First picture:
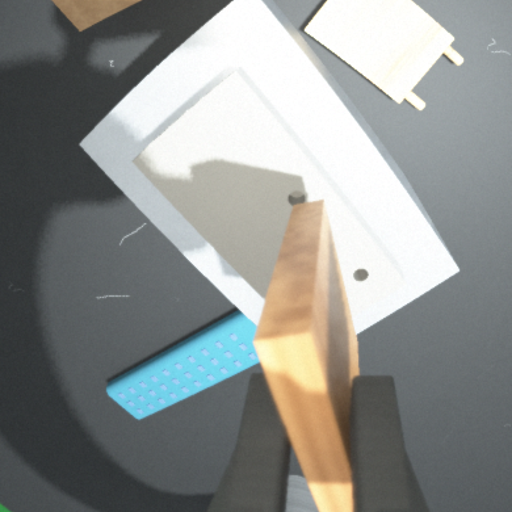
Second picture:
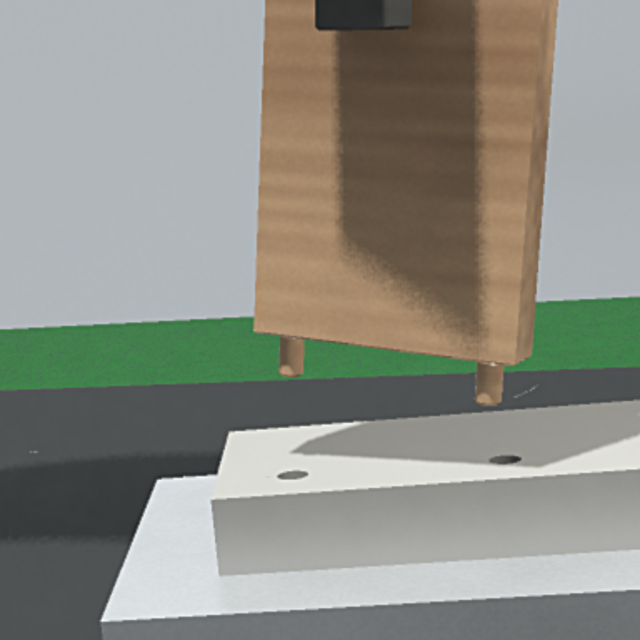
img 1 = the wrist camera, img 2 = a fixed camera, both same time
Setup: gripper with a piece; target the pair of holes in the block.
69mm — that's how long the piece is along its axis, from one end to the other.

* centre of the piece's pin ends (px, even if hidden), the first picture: (328, 265)
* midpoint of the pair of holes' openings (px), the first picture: (330, 238)
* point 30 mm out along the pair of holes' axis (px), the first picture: (337, 294)
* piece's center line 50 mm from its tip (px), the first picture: (321, 375)
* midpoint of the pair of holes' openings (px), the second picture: (397, 467)
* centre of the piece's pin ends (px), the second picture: (385, 389)
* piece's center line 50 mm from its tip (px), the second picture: (403, 68)
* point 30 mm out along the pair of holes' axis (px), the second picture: (382, 281)
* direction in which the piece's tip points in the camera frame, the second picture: [-0.02, 0.97, 0.22]
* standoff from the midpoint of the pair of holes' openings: 12.3 mm
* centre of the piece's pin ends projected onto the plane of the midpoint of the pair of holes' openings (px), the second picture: (391, 463)
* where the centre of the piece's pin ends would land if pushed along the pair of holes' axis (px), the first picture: (325, 244)
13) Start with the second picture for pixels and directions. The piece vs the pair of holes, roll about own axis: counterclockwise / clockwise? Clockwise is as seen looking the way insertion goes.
clockwise
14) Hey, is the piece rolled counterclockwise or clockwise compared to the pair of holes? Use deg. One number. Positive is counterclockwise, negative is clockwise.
-24
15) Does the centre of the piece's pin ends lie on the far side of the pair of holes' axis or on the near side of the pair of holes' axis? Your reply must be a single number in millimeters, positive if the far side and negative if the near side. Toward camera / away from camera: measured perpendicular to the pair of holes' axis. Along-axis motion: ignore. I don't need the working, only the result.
2.3
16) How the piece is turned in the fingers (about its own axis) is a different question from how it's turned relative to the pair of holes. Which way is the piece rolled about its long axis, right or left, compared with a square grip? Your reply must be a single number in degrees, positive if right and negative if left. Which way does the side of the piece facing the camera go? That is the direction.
14
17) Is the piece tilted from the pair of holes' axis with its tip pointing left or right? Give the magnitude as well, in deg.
left, 8°
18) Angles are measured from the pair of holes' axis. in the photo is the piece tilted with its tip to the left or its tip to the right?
left
